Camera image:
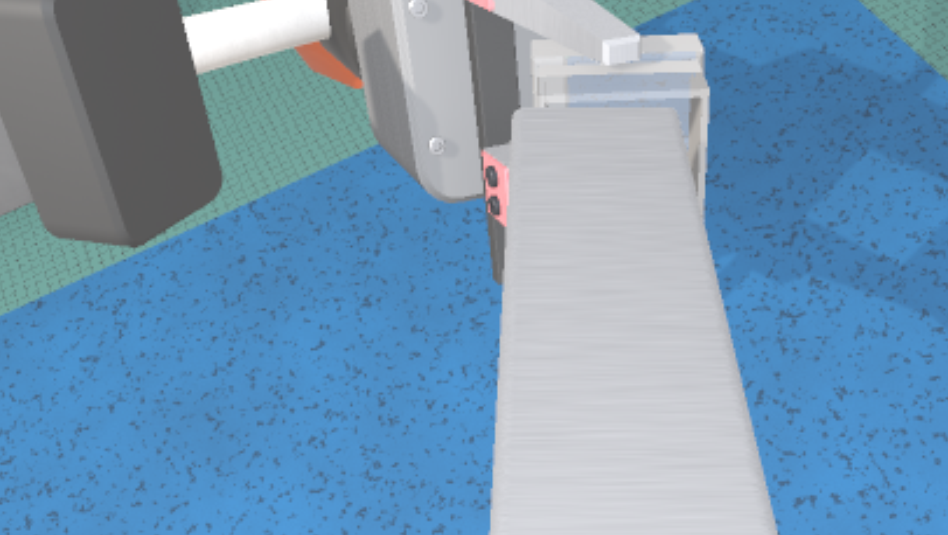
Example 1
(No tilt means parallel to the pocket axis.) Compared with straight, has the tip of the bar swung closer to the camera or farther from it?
closer

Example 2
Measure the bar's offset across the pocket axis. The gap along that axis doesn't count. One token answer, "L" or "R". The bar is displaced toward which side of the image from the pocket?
L

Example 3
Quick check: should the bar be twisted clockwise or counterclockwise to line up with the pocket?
counterclockwise

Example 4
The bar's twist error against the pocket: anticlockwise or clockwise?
The twist error is clockwise.

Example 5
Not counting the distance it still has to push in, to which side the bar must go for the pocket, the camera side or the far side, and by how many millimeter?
To the far side, 4.8 mm.

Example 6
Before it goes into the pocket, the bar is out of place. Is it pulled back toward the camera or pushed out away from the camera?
Pulled back
